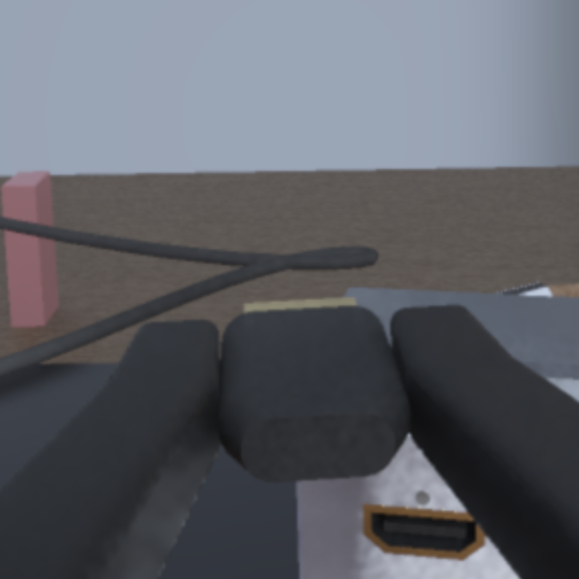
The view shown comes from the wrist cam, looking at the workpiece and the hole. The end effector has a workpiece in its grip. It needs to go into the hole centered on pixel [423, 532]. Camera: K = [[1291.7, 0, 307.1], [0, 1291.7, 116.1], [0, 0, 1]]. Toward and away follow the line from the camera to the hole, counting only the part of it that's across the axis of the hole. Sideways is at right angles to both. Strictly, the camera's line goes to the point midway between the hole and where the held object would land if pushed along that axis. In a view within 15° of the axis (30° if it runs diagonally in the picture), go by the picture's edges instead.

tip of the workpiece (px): [300, 316]
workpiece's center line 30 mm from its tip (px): [313, 409]
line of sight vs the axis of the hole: 29°
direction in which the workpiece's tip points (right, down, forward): [-0.05, -0.17, 0.98]
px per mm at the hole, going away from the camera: 6.6
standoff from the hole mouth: 8.9 mm
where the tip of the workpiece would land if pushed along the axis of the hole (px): [315, 294]
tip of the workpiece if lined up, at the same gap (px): [414, 566]

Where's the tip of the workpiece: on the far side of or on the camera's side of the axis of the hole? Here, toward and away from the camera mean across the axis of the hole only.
camera's side

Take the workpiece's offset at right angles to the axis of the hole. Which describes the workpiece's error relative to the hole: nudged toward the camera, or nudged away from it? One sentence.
It's nudged toward the camera.

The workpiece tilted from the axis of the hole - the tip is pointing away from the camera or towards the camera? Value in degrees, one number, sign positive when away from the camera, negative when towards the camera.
7

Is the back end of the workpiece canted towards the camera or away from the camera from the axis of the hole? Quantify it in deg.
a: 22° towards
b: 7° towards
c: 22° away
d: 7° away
b

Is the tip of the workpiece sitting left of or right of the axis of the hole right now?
left

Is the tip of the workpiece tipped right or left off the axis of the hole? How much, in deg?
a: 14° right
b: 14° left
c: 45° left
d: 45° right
b

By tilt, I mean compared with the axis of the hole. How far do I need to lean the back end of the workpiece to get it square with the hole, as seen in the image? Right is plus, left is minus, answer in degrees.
-14°
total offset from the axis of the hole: 35.9 mm
